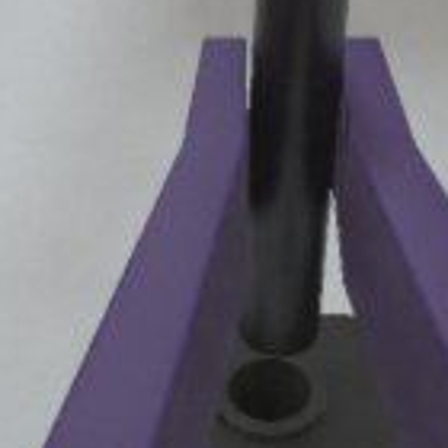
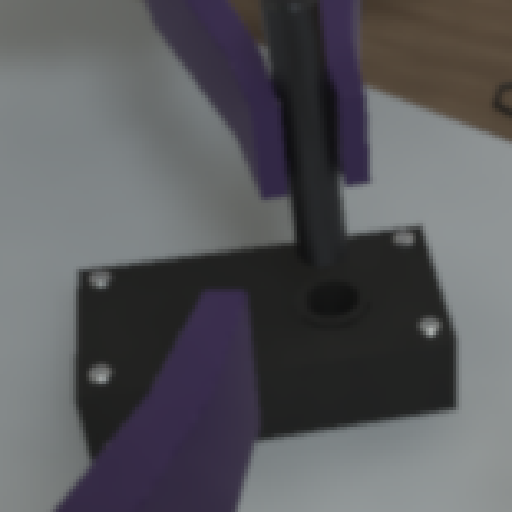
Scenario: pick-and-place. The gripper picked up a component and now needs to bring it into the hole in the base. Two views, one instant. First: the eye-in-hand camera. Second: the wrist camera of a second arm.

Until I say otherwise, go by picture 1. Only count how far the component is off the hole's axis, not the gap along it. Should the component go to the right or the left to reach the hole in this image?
The left
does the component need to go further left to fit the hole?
yes
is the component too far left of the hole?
no
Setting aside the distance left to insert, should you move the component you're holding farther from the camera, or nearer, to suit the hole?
Farther
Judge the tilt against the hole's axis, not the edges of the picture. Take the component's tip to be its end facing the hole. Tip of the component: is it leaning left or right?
Left.
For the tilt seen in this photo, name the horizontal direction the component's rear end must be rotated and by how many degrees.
Left, 2.1°
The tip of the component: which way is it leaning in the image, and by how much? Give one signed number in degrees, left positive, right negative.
2.1°
